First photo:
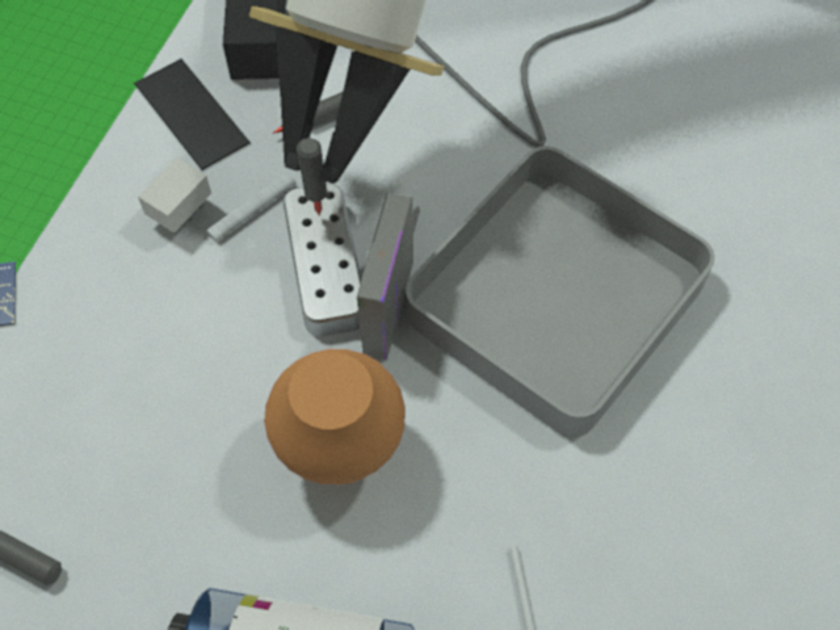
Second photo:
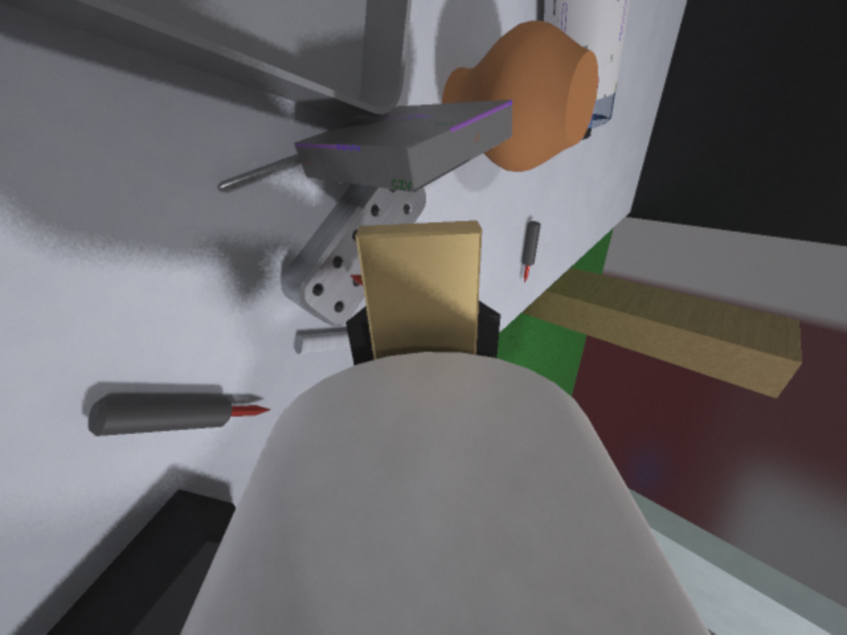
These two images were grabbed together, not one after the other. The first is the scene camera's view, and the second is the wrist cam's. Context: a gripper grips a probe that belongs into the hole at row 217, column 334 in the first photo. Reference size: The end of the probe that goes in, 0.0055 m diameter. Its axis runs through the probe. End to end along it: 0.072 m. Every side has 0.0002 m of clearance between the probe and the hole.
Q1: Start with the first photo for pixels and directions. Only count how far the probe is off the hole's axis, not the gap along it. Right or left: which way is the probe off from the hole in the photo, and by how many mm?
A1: Left, 9.2 mm
